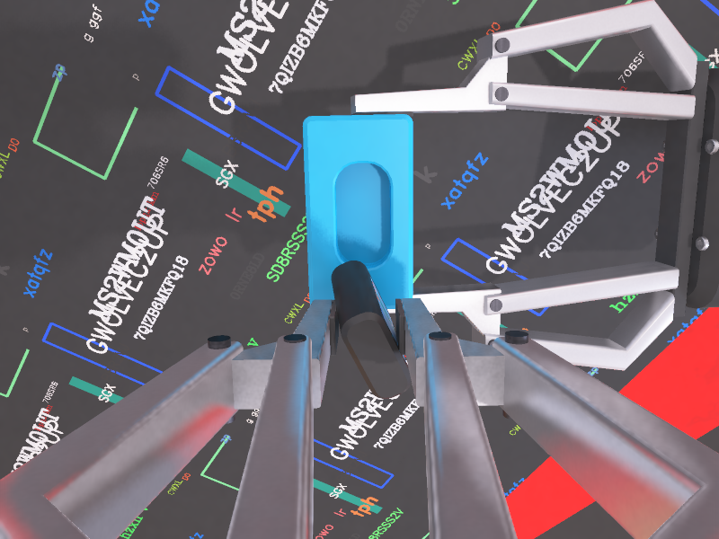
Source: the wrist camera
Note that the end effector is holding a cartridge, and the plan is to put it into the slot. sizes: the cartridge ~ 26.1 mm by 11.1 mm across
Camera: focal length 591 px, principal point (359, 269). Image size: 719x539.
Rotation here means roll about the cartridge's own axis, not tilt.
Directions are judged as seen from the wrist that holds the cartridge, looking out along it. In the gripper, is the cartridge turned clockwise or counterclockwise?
counterclockwise
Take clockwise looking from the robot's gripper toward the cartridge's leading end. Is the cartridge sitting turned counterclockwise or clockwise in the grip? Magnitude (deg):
counterclockwise, 23 deg
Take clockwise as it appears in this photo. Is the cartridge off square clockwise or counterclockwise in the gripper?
counterclockwise
